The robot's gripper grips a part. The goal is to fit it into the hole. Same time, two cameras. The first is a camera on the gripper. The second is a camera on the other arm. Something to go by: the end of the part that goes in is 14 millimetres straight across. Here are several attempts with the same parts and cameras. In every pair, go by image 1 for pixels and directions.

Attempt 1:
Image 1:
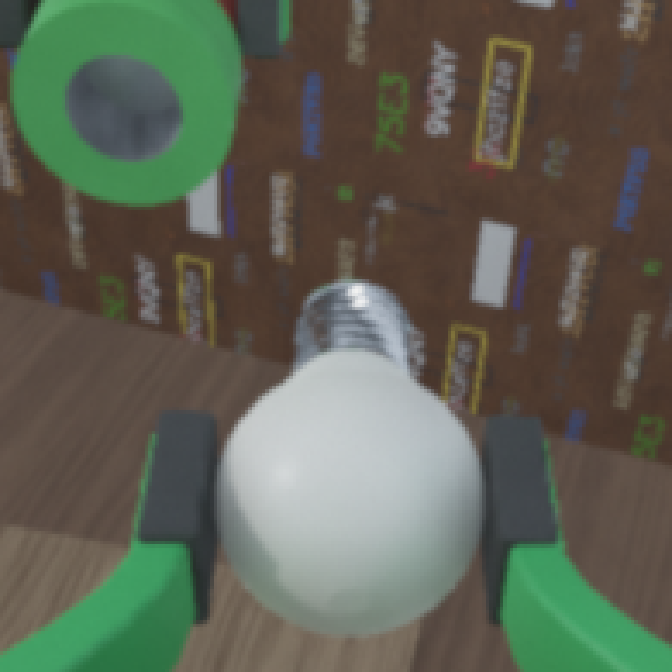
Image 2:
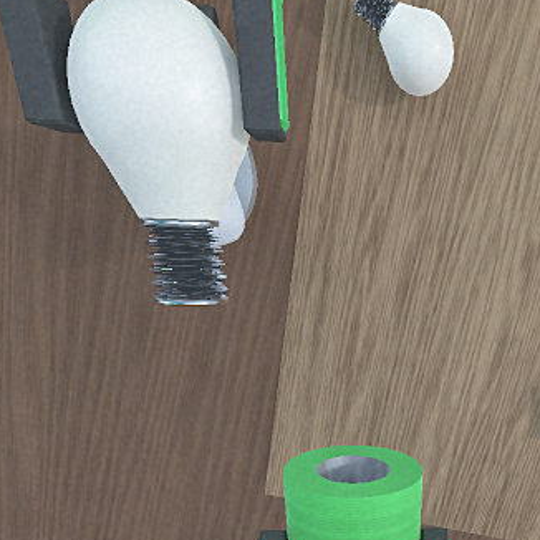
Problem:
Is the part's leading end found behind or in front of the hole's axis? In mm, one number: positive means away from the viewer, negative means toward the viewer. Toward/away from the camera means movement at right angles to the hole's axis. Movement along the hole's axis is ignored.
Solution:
6.6
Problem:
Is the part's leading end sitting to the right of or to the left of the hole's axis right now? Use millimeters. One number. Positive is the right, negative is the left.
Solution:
32.1
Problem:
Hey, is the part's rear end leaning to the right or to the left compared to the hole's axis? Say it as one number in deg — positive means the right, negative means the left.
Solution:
0

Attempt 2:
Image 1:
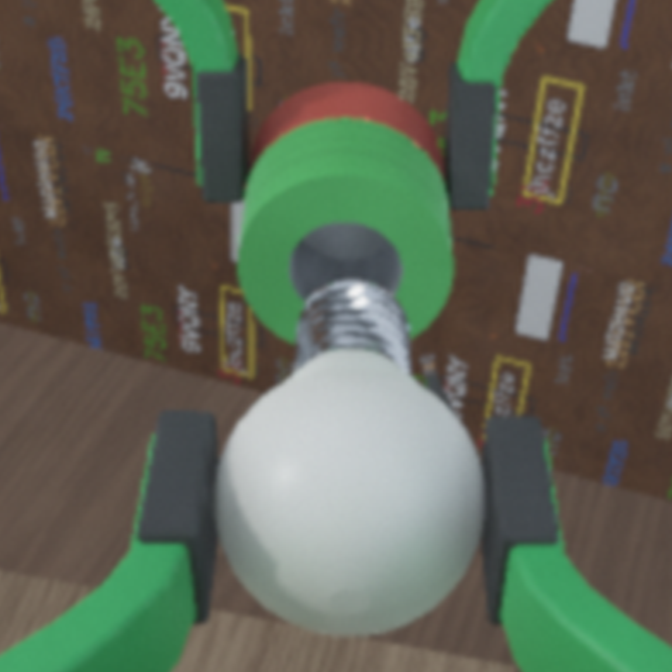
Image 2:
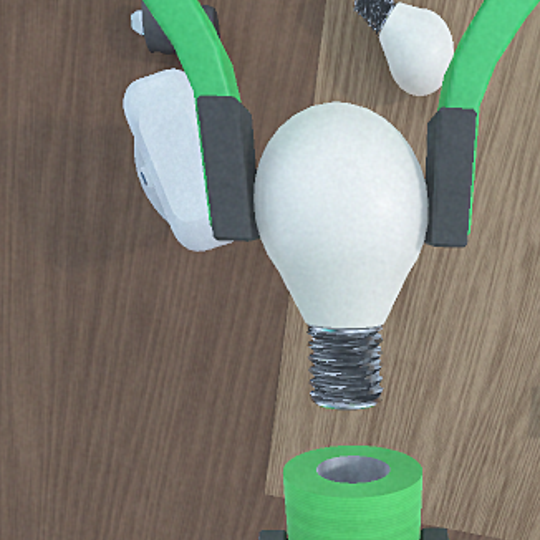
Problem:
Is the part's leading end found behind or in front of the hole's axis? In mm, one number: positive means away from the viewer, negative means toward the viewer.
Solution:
-2.0
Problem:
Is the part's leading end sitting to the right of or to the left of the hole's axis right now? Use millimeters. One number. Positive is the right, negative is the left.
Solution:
1.0
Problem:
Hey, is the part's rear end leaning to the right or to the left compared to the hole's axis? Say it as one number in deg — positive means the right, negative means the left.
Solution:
0

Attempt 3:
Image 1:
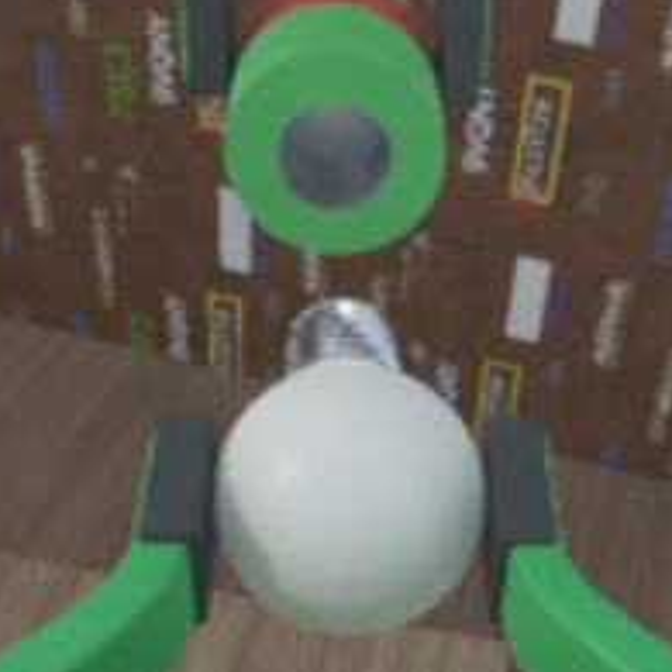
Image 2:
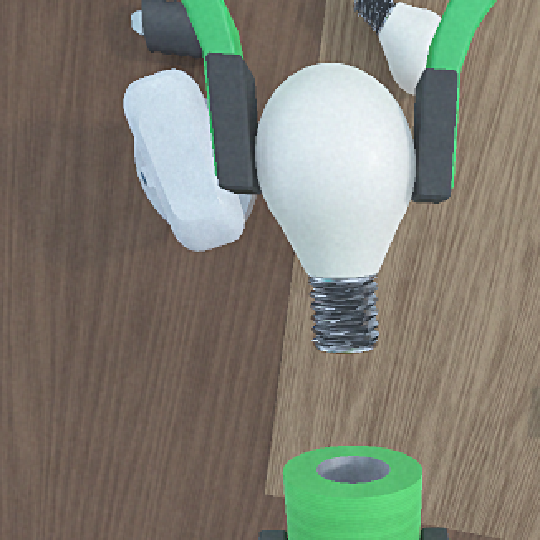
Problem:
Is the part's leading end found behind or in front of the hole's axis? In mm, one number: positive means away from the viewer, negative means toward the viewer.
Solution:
14.0
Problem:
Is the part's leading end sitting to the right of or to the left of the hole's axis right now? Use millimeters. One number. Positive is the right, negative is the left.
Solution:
1.1
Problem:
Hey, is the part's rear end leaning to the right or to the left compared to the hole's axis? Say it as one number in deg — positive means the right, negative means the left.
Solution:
2

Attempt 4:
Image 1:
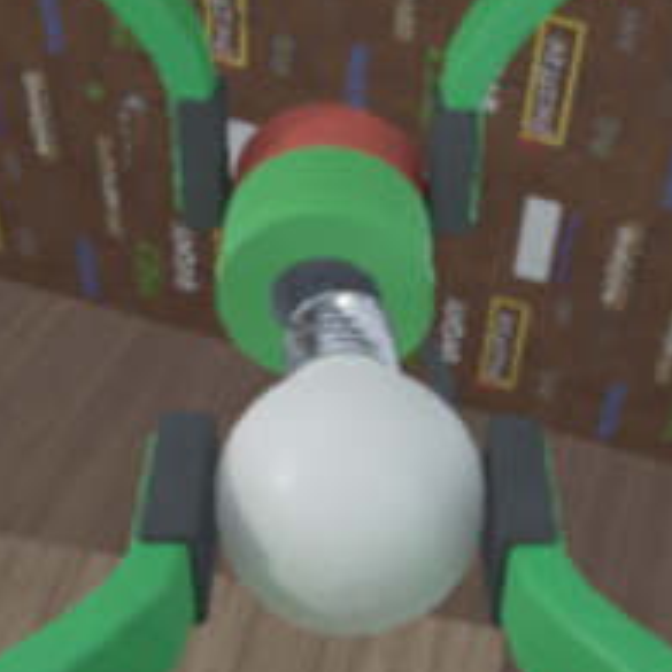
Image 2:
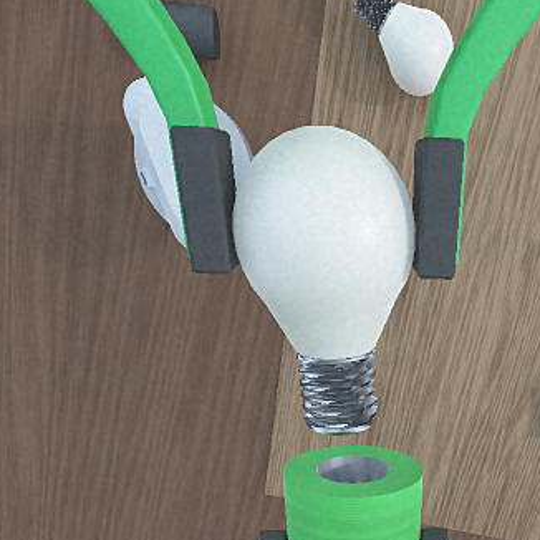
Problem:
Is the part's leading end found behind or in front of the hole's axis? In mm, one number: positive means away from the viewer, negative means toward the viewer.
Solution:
-4.1
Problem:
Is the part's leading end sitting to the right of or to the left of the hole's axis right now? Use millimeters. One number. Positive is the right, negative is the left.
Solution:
2.0
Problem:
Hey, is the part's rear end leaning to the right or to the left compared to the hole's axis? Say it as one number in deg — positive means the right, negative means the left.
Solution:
3
